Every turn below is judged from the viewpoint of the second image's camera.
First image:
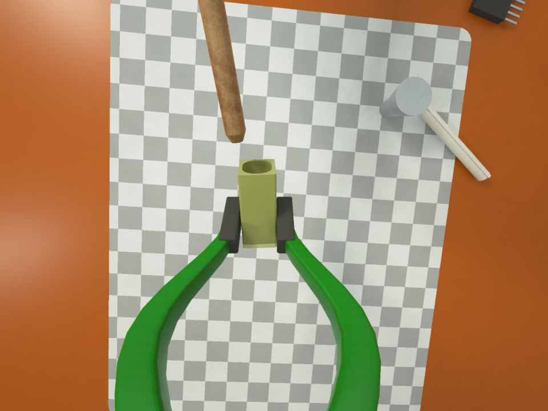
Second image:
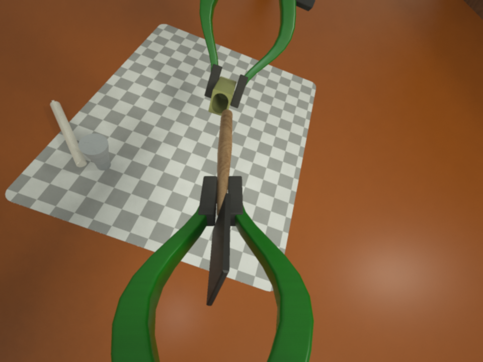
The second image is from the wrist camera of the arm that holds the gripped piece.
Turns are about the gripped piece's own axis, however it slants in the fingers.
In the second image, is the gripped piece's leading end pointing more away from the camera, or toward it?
away
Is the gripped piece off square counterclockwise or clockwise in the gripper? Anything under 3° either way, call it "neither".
clockwise
